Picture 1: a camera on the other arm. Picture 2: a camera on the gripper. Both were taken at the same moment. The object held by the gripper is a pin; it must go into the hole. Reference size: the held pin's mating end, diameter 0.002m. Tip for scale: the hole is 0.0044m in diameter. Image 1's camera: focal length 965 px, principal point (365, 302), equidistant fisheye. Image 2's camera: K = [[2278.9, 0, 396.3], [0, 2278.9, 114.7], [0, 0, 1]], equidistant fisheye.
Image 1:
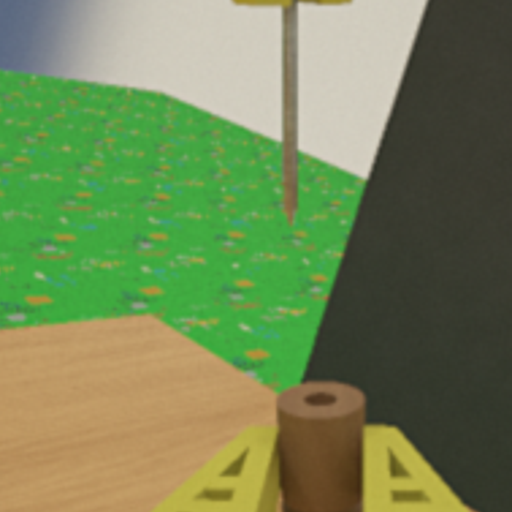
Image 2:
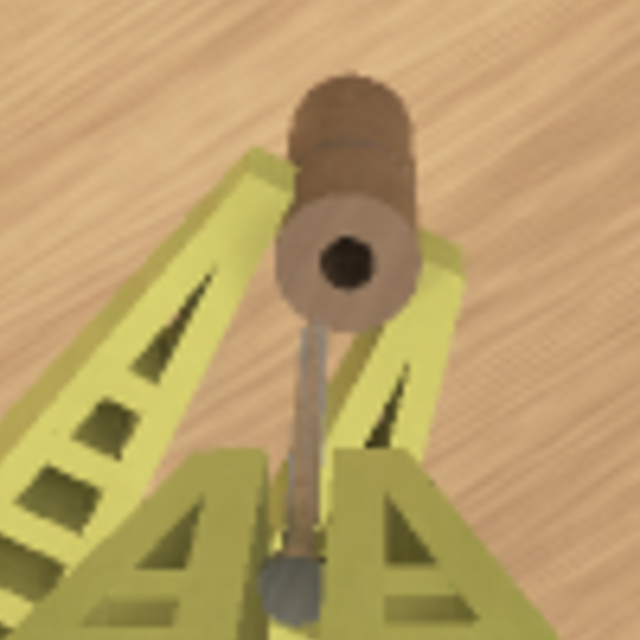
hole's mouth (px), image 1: (320, 399)
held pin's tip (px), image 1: (290, 225)
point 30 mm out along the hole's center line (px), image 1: (316, 171)
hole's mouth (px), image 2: (347, 264)
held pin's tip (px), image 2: (315, 318)
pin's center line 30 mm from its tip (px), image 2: (301, 522)
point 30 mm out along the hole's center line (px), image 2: (343, 411)
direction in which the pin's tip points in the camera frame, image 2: [0.00, -0.30, 0.95]
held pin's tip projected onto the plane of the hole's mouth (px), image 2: (322, 217)
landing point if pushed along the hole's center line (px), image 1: (294, 391)

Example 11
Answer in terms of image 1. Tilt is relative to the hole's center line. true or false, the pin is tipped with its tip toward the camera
false

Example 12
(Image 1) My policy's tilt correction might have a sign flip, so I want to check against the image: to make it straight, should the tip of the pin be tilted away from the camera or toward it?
The tip should be tilted toward the camera.

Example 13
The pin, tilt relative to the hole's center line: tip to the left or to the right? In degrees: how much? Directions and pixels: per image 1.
left, 0.5°

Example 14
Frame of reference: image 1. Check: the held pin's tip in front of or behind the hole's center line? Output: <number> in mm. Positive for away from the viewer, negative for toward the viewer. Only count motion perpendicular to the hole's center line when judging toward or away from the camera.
2.8

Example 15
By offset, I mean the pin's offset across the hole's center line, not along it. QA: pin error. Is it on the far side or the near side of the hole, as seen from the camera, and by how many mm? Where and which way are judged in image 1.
Far side, 2.8 mm

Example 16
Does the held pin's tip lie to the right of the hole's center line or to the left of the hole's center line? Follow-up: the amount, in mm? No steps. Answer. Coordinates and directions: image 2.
left, 2.2 mm

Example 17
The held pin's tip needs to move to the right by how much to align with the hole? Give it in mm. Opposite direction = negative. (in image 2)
2.2
